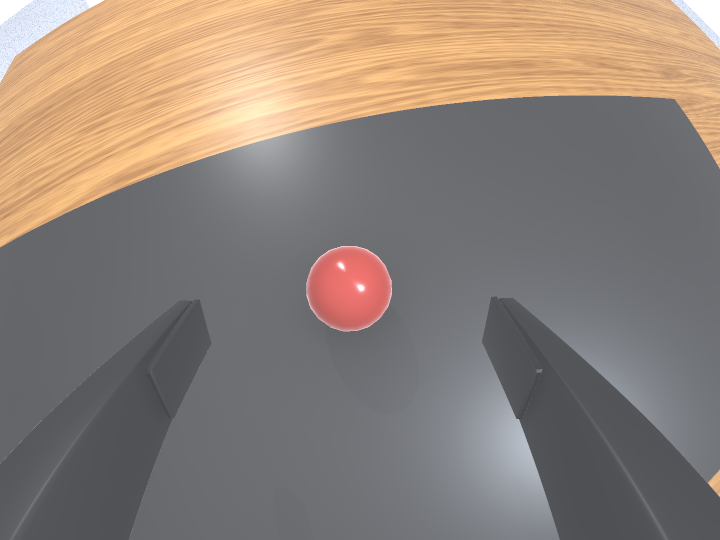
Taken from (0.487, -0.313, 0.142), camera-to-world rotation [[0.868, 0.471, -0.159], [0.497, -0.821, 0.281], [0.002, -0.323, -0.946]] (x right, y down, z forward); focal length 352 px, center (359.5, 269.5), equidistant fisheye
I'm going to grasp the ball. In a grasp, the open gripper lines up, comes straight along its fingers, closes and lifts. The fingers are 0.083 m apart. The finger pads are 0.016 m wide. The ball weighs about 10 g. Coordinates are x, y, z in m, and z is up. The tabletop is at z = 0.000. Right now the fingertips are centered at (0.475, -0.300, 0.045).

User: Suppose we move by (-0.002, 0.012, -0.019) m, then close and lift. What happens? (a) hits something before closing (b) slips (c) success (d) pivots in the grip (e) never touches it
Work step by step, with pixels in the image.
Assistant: Open fingertips: (241, 299) and (475, 296)
Their height above the table: 0.026 m
Way in: clear.
The fingers overlap it by 0.004 m from their tips.
They meet a corner or a slope.
That's too steep for friction to hold.
Answer: b

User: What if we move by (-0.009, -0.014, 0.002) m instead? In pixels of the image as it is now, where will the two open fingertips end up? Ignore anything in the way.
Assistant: (160, 342) and (442, 346)

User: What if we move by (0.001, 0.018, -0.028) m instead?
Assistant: (263, 298) and (481, 295)

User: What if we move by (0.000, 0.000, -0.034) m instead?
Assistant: (241, 338) and (455, 336)
